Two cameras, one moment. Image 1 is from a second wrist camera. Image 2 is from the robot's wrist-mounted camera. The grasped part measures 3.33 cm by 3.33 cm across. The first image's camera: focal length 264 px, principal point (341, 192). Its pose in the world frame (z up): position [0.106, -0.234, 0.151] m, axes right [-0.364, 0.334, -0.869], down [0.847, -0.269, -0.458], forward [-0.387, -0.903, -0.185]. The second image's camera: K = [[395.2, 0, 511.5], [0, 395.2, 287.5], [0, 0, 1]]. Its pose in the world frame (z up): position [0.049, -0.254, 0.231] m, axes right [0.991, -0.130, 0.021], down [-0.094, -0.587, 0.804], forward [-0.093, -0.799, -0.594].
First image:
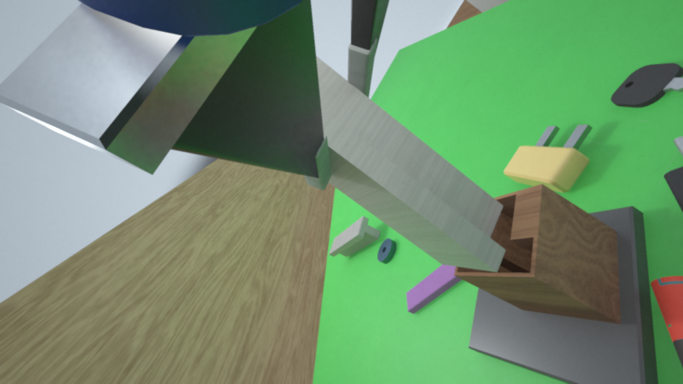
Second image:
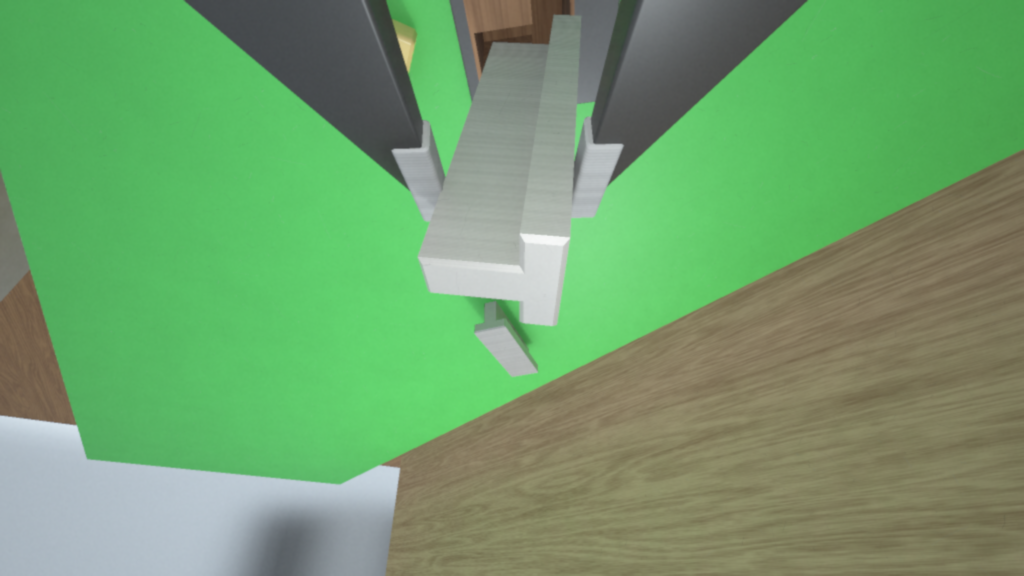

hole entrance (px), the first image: (494, 233)
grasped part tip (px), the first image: (481, 237)
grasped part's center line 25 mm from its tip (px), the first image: (441, 207)
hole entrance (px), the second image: (524, 50)
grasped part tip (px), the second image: (534, 60)
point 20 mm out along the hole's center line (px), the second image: (526, 73)
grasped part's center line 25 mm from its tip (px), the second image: (528, 91)
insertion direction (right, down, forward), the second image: [-0.02, -0.80, 0.59]
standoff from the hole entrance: 5 mm
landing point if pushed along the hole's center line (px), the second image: (534, 55)
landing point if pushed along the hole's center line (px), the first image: (488, 241)
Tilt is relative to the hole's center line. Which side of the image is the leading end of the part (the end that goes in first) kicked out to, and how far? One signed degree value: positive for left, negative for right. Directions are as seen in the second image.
-8°
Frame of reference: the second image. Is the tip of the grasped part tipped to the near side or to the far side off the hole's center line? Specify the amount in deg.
1° to the far side
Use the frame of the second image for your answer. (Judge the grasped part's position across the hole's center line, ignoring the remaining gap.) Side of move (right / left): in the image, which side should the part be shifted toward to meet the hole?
Left
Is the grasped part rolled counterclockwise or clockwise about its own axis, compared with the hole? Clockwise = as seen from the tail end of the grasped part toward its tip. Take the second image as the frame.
clockwise
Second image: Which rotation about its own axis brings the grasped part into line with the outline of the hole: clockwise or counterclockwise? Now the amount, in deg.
7° counterclockwise
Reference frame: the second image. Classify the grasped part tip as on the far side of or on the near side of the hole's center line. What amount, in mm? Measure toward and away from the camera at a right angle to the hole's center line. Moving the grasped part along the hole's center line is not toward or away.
3 mm to the far side
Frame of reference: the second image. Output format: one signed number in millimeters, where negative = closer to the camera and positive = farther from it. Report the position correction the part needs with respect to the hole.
-3
